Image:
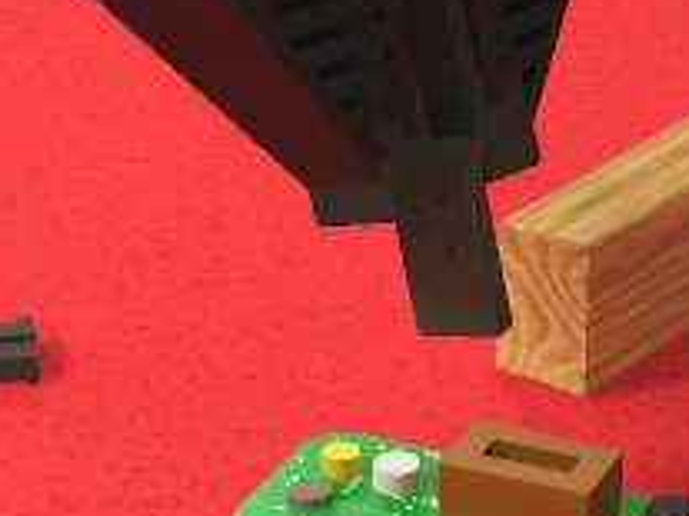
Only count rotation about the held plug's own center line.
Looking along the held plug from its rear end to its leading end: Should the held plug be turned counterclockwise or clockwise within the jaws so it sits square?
clockwise
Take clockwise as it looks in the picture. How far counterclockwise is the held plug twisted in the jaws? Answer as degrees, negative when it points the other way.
17
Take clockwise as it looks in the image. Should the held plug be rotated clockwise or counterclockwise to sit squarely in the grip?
clockwise
